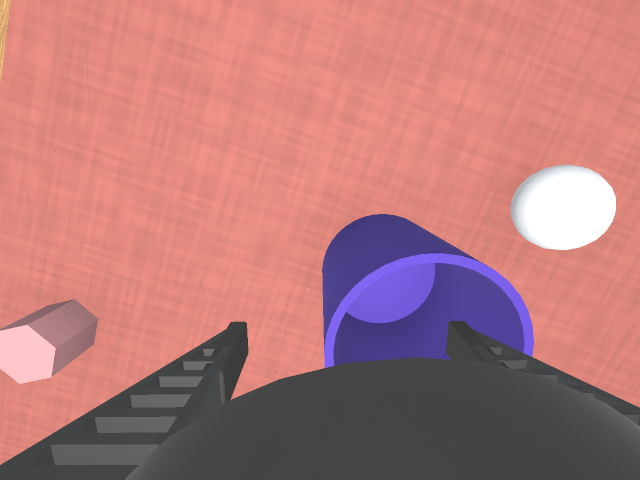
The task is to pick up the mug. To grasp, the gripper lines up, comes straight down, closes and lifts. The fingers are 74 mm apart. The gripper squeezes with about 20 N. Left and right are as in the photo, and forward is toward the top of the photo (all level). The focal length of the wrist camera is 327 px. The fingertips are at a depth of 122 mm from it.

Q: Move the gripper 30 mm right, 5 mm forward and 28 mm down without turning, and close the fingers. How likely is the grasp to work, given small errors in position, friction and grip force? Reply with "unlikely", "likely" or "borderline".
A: unlikely
